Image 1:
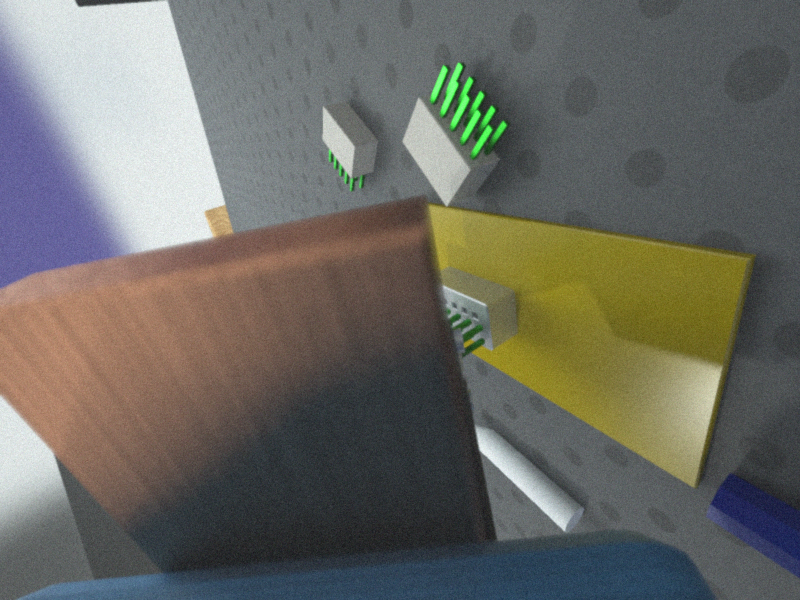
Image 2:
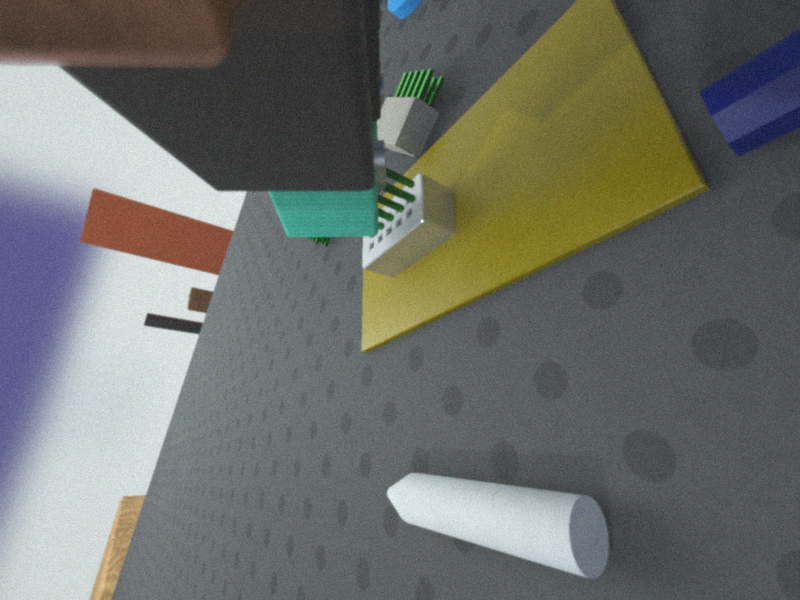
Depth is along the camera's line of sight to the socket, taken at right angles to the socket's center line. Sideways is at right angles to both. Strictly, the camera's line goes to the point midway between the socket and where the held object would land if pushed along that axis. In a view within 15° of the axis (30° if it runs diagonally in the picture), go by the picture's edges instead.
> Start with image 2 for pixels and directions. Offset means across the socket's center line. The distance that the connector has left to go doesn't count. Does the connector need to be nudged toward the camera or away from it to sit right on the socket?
Away from it
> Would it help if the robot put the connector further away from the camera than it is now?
Yes
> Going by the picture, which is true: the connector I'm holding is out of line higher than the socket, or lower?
higher
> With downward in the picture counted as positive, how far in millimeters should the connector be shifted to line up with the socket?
+3.8 mm
